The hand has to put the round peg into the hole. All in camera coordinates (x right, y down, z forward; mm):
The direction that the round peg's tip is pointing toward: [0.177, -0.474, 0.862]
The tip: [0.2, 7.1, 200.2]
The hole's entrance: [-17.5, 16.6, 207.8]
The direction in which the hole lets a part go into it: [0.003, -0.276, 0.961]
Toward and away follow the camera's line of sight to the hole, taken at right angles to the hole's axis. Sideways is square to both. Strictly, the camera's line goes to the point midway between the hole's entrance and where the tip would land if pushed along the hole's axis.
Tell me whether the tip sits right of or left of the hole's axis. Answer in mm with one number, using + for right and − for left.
16
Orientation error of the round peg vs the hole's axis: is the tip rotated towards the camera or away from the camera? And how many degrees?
14.0° towards
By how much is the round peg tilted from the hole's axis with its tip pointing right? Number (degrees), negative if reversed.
8.2
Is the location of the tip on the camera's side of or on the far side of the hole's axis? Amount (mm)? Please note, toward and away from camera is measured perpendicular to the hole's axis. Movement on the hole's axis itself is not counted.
14 mm to the camera's side
